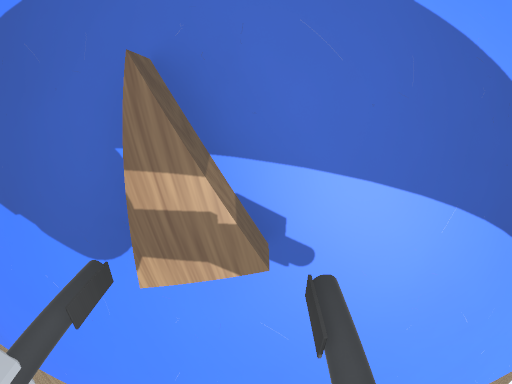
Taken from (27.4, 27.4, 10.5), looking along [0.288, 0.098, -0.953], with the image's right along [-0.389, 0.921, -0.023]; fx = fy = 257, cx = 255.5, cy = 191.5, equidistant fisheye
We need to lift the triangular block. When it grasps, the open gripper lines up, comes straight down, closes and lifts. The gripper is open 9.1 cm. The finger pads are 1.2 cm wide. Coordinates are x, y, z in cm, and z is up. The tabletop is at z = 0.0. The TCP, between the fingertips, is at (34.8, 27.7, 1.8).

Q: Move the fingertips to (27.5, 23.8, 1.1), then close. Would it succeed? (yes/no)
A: yes

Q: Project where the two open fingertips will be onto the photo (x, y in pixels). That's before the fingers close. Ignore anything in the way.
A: (80, 95) and (296, 80)

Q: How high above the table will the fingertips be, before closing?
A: 1.1 cm

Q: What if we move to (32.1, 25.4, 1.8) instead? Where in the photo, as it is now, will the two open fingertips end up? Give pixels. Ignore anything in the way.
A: (76, 206) and (284, 214)

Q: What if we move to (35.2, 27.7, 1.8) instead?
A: (110, 277) and (301, 291)

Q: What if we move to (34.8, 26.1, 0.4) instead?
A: (99, 243) and (271, 255)
